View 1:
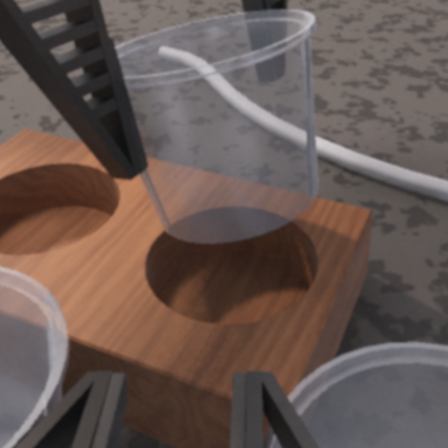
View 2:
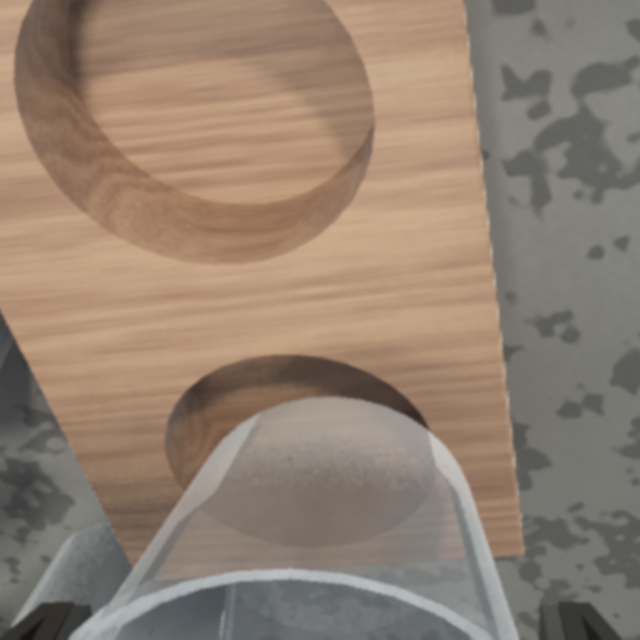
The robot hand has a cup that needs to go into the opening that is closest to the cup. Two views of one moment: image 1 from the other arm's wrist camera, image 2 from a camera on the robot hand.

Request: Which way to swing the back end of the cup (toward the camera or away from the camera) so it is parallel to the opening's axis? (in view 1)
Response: Toward
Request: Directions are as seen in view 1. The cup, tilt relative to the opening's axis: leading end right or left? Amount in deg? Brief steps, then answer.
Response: Leading end at (239, 199)
30 mm back along its center line: (211, 83)
If it were straight, that would be at (236, 88)
The difference has a component of 24.5 px left
At about 4.43 px/mm, that's 24.5 / 4.43 = 5.5 mm
Its back end leans asin(5.5 / 30) = 11° that way, so its leading end points right
Final answer: 11° right
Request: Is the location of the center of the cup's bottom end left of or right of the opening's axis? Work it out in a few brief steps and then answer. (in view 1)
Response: Leading end at (239, 199), opening at (231, 258)
Gap along the axis ≈ 12.9 mm
Pushed straight in, it lands at (240, 241)
Its miss has a component of 9.0 px right
Scale that way ≈ 4.03 px/mm
Offset = 9.0 / 4.03 = 2.2 mm
Final answer: Right
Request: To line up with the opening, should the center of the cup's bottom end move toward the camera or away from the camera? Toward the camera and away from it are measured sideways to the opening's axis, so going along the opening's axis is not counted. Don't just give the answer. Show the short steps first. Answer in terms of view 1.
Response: View 1: leading end at (239, 199), opening at (231, 258)
View 2: leading end at (333, 521), opening at (301, 459)
Let g be the gap along the axis, d the offset away from view 1's camera, and s the offset to the right in view 1
s ≈ 2.2 mm
In view 1 it looks 13.9 mm out along the axis: 0.76 g + 0.65 d - 0.01 s = 13.9
In view 2 it looks 7.6 mm out along the axis: 0.74 g - 0.48 d + 0.47 s = 7.6
Solving: g = 12.9 mm, d = 6.3 mm
Final answer: Toward
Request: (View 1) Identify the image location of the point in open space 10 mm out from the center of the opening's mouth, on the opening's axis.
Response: (230, 225)
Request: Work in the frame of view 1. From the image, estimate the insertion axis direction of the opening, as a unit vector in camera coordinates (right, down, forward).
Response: [0.01, 0.89, 0.45]
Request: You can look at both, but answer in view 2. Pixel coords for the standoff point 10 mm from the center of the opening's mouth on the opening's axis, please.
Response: (291, 511)
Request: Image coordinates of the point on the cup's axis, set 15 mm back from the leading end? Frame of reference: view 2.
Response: (322, 599)
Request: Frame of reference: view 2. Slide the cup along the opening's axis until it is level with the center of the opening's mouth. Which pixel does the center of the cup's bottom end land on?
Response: (342, 452)
